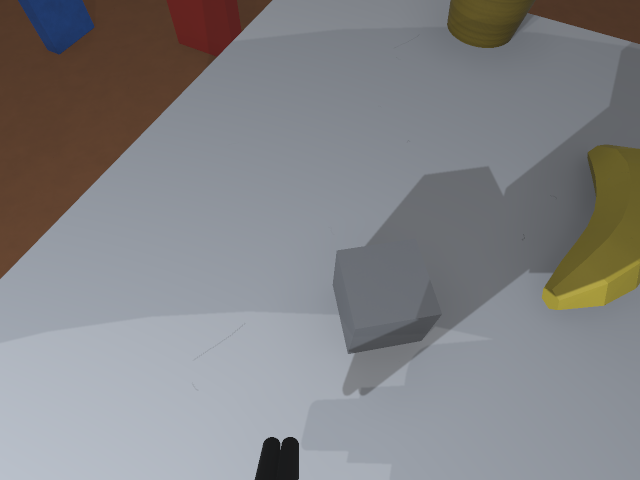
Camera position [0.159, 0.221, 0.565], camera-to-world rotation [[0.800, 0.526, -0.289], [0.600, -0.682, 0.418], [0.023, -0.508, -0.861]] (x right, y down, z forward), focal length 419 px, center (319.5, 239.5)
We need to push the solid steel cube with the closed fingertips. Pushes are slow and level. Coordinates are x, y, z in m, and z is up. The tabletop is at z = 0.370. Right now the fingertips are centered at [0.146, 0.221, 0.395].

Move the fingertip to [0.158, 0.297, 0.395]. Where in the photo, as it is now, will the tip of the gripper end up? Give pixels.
[416, 318]

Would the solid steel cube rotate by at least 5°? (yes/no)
yes

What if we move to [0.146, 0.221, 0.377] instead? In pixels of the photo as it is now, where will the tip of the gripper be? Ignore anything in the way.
[283, 461]
